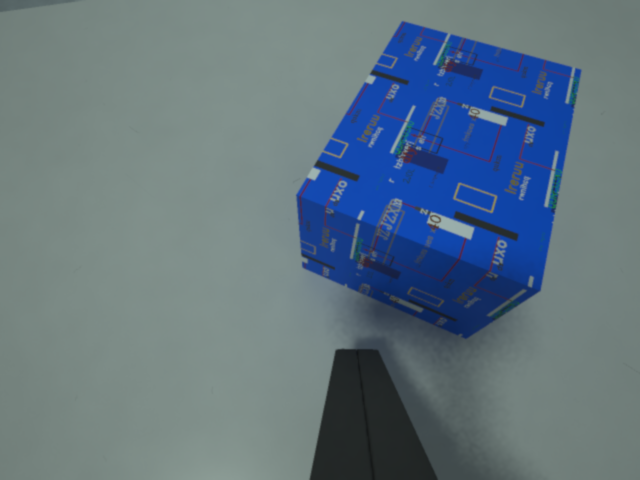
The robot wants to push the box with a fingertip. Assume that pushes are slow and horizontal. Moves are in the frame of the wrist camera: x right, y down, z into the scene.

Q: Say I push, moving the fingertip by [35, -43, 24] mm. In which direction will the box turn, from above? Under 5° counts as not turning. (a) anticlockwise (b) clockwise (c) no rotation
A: a
